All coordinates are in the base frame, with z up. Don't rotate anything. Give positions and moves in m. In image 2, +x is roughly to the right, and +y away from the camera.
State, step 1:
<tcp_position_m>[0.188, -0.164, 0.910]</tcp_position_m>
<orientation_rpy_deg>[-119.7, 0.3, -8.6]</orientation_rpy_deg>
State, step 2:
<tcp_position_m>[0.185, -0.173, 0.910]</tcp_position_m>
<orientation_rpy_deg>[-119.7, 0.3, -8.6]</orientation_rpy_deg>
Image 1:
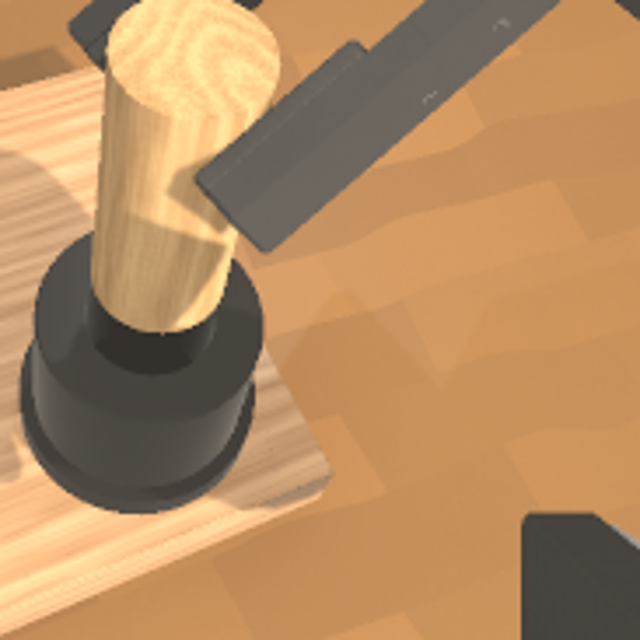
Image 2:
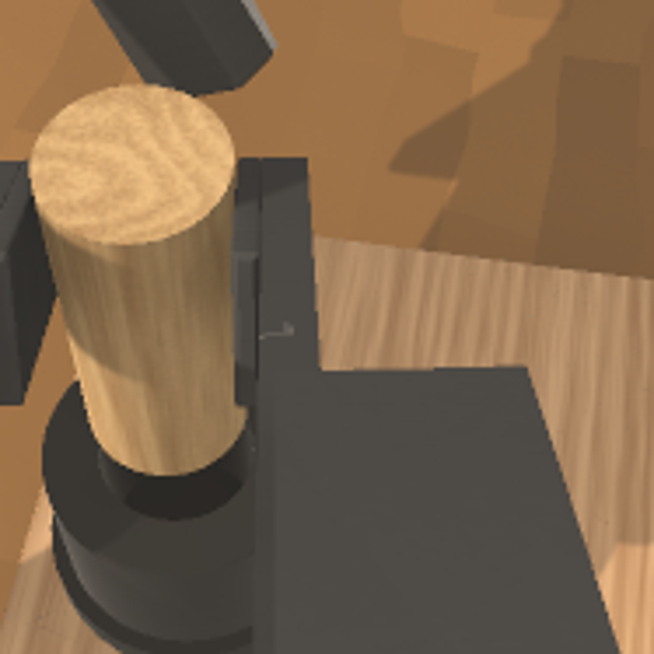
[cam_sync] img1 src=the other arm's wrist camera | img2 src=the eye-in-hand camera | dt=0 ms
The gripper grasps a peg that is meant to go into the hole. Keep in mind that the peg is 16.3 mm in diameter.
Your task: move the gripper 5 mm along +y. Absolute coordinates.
[0.185, -0.168, 0.910]
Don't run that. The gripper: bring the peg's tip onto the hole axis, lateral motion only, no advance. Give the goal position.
[0.185, -0.173, 0.910]
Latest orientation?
[-119.7, 0.3, -8.6]
